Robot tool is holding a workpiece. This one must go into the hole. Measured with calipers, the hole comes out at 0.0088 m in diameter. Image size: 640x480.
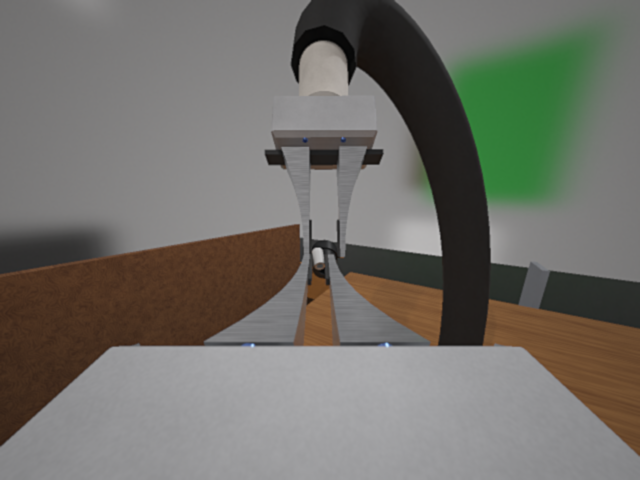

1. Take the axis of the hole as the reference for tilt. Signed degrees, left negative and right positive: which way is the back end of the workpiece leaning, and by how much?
+8°

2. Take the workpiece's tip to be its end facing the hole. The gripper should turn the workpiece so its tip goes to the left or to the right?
So the tip goes to the right.

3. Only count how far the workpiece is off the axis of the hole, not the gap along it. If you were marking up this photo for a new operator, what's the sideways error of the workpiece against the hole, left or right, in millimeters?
Left, 5.6 mm

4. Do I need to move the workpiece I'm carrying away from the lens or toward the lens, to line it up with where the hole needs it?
I need to move it away from the lens.

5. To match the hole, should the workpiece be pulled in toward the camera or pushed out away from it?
Pushed out

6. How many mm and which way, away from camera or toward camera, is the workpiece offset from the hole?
19.9 mm toward the camera.

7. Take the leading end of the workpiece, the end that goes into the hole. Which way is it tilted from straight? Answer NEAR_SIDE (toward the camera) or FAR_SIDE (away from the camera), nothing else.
NEAR_SIDE
